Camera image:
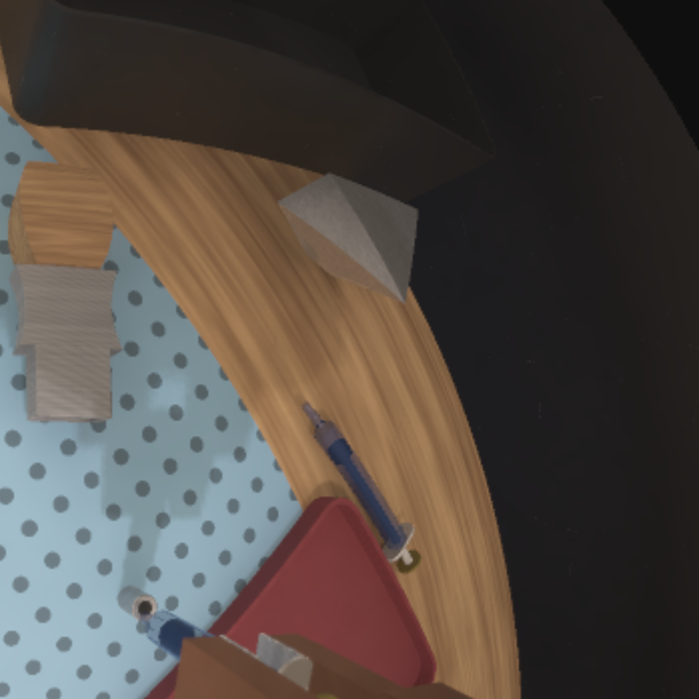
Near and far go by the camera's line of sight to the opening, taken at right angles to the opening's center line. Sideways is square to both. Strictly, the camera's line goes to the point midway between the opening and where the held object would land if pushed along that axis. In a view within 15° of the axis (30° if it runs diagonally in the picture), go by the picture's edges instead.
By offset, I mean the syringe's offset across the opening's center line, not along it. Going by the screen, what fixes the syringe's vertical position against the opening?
Bring it higher

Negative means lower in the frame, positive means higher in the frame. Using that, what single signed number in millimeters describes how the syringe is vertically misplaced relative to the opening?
-2.8 mm
